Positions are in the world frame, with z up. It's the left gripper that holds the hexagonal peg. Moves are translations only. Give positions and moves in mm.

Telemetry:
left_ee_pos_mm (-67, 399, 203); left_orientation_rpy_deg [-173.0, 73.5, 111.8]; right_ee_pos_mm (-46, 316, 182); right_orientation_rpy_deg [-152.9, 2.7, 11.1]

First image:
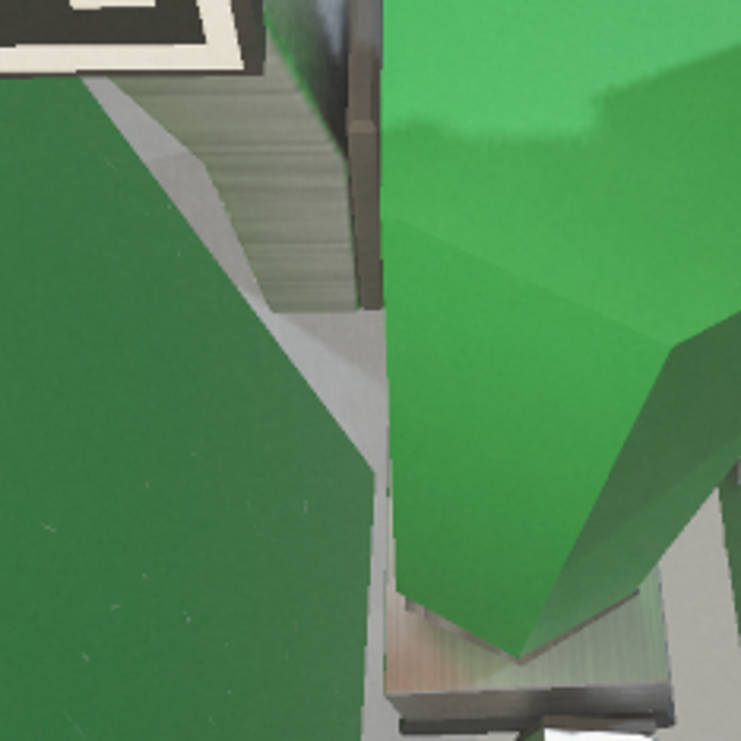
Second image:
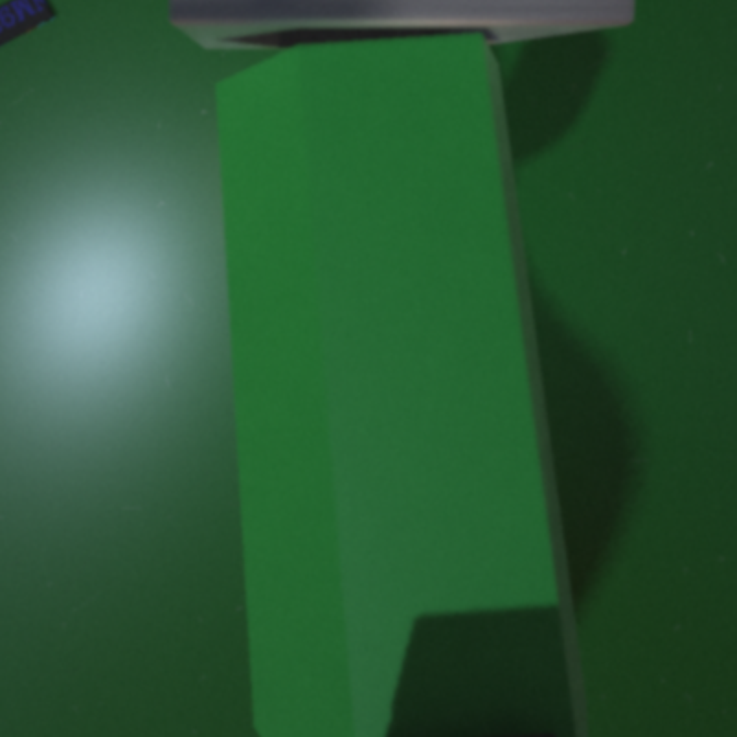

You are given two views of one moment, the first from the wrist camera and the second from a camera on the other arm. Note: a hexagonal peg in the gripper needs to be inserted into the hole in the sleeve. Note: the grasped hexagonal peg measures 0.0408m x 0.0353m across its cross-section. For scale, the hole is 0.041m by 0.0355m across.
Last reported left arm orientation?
[-173.0, 73.5, 111.8]

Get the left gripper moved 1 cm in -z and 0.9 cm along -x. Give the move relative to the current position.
(-9, 0, -10)
